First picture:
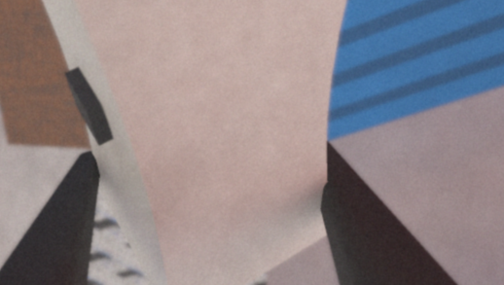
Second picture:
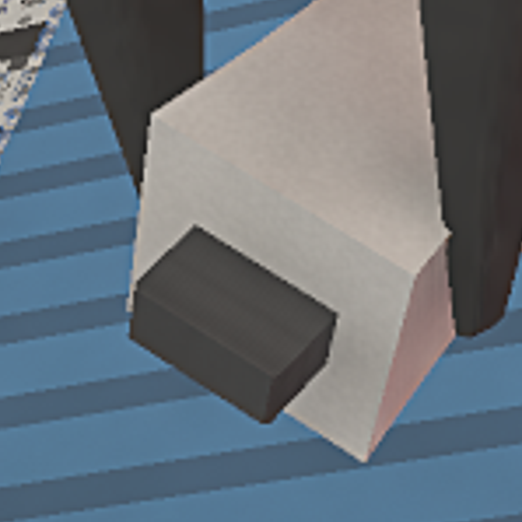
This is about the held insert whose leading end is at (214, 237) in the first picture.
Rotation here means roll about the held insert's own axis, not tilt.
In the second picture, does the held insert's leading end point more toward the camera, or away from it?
toward
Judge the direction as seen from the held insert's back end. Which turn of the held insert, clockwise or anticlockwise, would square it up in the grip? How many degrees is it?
clockwise, 27.2°
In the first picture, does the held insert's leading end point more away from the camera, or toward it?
away
